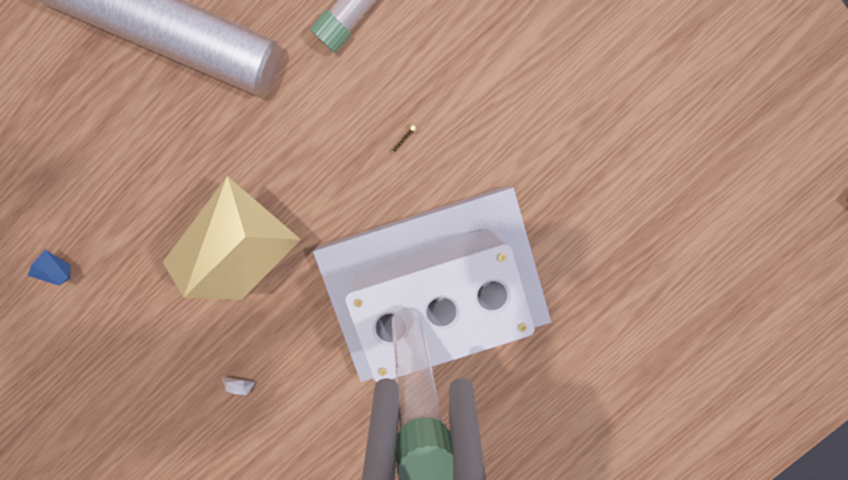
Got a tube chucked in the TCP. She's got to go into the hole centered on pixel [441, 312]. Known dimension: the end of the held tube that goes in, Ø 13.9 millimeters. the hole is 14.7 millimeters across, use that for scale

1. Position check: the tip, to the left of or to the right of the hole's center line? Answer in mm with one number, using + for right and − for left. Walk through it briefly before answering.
Tip at (406, 321), hole at (441, 312)
Gap along the axis ≈ 5.6 mm
Pushed straight in, it lands at (406, 317)
Its miss has a component of 35.1 px left
Scale that way ≈ 2.12 px/mm
Offset = 35.1 / 2.12 = 16.6 mm
=> -16.6
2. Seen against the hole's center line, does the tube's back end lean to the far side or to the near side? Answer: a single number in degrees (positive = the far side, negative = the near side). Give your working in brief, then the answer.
Tip at (406, 321)
50 mm back along its center line: (415, 382)
If it were straight, that would be at (408, 367)
The difference has a component of 16.1 px to the far side
At about 2.54 px/mm, that's 16.1 / 2.54 = 6.3 mm
Its back end leans asin(6.3 / 50) = 7° that way, so its tip points to the near side
=> +7
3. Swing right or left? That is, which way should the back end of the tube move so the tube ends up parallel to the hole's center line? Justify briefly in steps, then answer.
Tip at (406, 321)
50 mm back along its center line: (415, 382)
If it were straight, that would be at (408, 367)
The difference has a component of 5.1 px right
At about 2.72 px/mm, that's 5.1 / 2.72 = 1.9 mm
Its back end leans asin(1.9 / 50) = 2° that way, so its tip points left
=> Left
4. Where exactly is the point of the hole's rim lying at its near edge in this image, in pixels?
(439, 298)
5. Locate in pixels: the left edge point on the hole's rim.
(426, 314)
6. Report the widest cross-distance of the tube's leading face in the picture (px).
27
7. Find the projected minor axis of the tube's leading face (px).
24
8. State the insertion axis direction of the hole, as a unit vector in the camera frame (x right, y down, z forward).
[-0.04, -0.18, 0.98]
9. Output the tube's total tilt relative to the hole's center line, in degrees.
8
